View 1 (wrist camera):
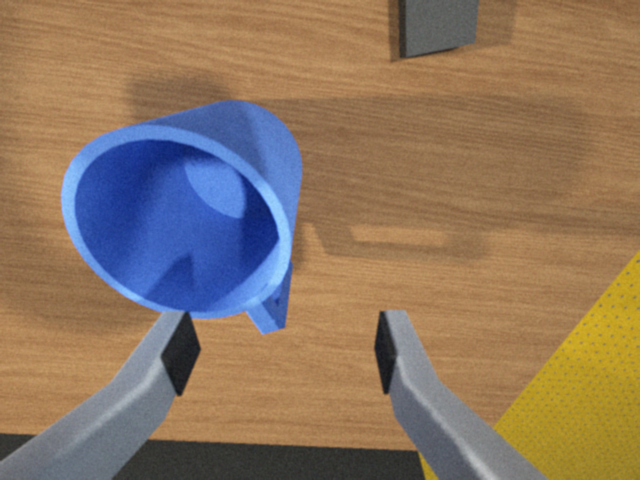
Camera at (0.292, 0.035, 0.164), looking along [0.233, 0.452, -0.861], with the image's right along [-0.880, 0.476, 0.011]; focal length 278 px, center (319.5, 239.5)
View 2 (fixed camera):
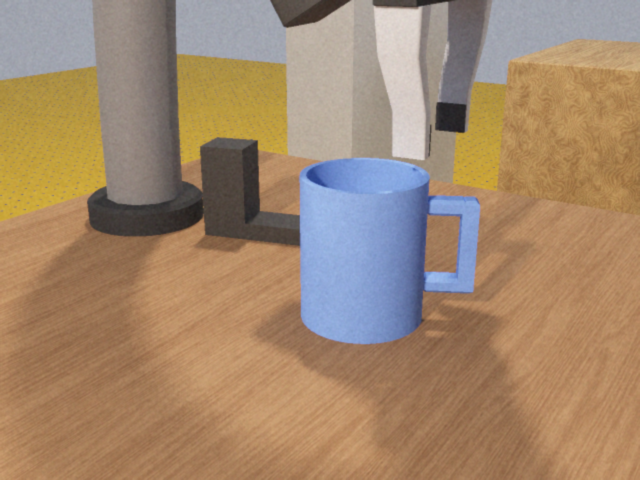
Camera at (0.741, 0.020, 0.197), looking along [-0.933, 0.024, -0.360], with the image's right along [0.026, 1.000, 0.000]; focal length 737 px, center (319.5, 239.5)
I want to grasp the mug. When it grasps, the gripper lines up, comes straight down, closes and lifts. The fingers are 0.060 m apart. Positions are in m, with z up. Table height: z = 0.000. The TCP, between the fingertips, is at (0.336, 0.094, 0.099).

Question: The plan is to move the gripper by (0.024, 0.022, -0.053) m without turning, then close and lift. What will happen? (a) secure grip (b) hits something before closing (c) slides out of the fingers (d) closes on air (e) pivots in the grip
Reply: a

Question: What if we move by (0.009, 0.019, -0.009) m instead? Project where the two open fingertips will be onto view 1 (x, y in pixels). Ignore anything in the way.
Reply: (218, 350) and (368, 349)

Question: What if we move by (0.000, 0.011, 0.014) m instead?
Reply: (203, 386) and (397, 385)
